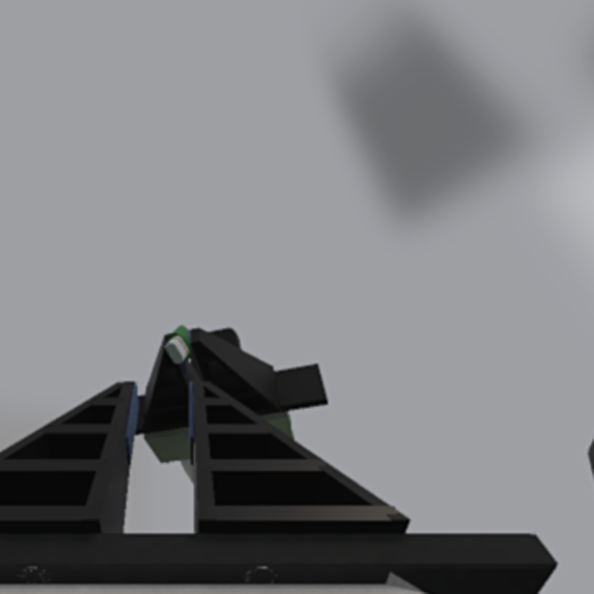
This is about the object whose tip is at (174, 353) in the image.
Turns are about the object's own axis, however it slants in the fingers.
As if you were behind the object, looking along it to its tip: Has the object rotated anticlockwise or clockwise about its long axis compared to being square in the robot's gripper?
Clockwise

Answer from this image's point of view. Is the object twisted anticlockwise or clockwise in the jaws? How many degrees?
19° anticlockwise
